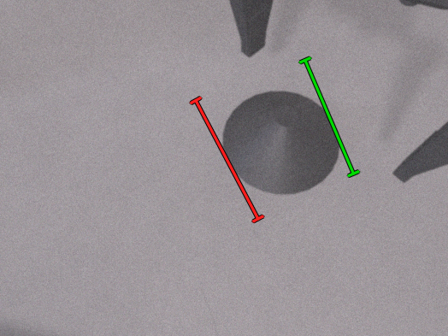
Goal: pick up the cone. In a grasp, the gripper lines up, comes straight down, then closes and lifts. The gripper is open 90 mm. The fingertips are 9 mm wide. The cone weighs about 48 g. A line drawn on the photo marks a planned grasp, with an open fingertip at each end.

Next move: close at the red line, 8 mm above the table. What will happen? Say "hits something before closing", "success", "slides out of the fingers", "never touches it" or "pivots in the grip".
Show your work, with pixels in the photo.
Open fingertips: (195, 100) and (258, 218)
Way in: clear.
Between the pads: nothing. They close 5 mm short of it.
Answer: never touches it
